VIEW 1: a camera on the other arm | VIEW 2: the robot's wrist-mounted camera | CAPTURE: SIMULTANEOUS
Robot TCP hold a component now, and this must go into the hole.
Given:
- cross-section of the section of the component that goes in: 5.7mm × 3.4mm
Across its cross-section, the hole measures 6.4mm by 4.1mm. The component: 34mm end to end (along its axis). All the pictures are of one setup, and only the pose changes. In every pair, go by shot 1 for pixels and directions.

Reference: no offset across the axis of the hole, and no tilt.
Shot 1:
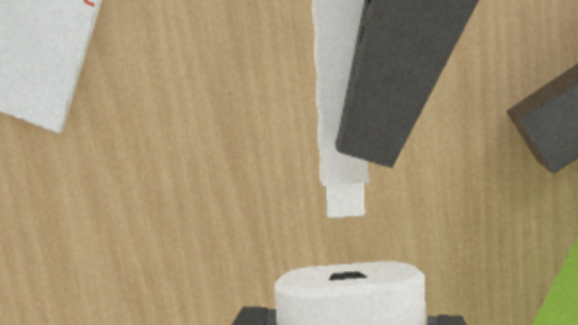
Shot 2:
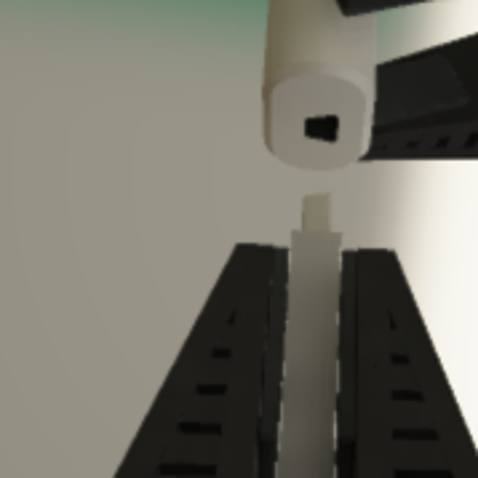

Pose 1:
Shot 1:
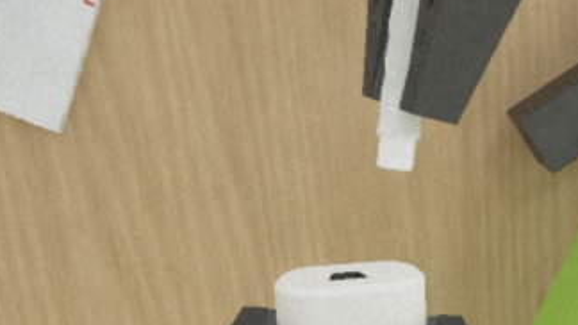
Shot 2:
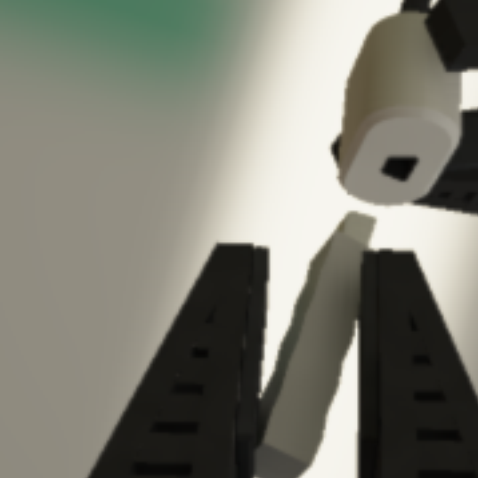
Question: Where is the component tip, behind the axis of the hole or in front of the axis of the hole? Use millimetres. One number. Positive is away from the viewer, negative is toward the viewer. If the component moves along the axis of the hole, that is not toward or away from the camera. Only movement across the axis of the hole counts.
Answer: +8.7

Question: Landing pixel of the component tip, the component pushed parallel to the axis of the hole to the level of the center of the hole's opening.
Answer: [395, 258]

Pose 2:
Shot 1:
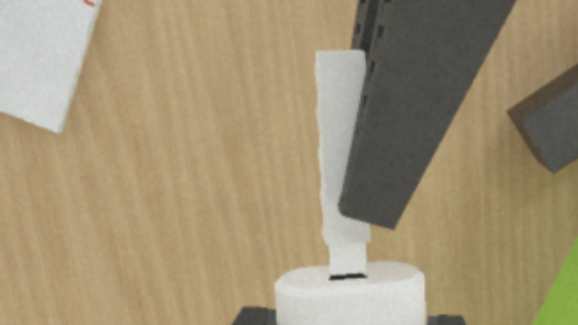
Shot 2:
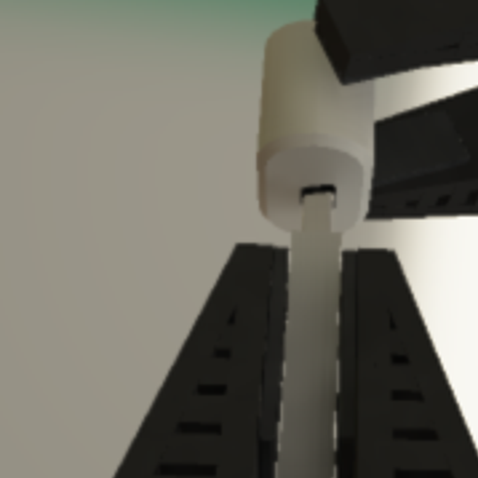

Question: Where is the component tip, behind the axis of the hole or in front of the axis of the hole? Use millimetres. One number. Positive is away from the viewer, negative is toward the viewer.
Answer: 0.0

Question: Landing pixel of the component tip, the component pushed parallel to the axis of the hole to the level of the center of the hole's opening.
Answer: [347, 275]

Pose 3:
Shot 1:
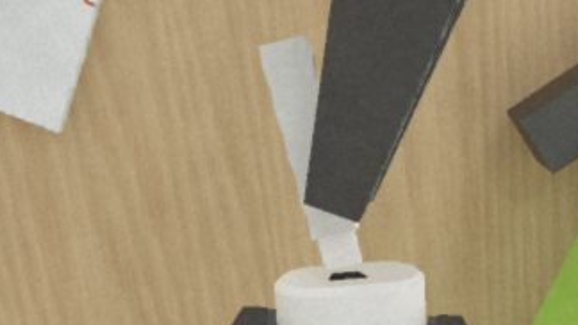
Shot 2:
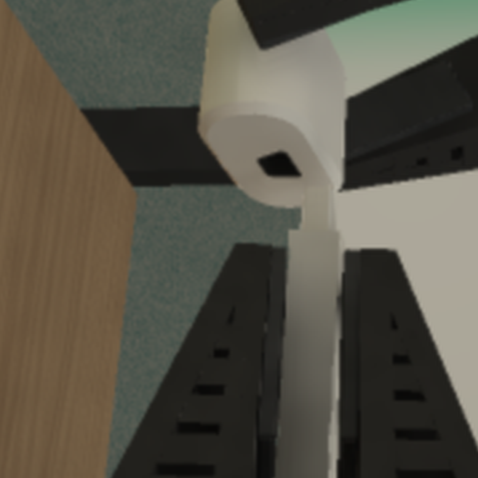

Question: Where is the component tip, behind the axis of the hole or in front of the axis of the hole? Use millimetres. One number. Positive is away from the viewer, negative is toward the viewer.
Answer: -5.1

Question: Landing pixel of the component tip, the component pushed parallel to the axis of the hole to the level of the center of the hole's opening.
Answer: [345, 286]

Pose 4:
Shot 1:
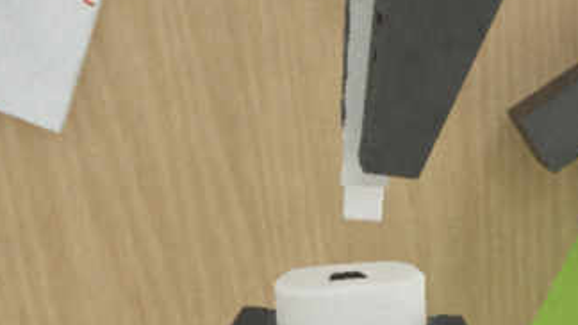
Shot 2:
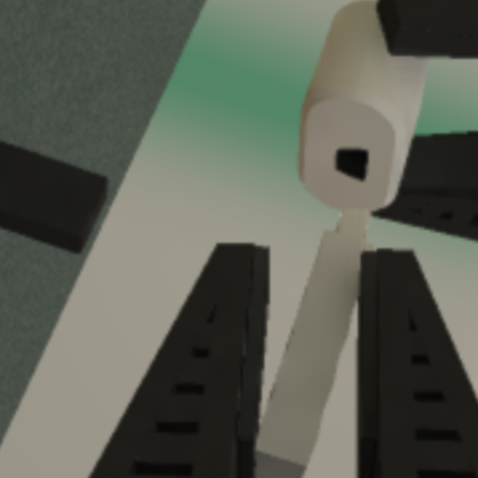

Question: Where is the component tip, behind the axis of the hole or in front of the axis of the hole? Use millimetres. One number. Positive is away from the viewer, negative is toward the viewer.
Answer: -2.3

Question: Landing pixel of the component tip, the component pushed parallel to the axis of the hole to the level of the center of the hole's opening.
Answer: [363, 279]

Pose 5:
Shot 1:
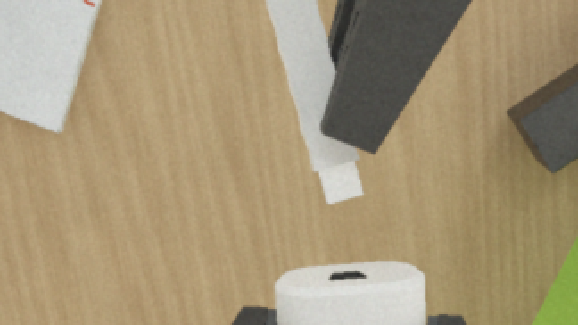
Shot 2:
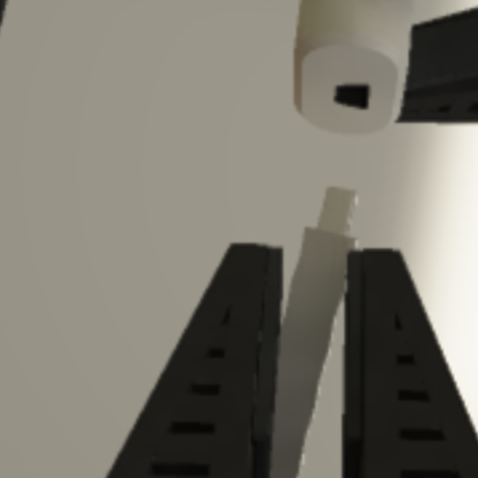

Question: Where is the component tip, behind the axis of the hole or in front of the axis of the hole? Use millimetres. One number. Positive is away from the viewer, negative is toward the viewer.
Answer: 0.0

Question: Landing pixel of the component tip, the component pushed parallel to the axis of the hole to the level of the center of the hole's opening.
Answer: [347, 275]
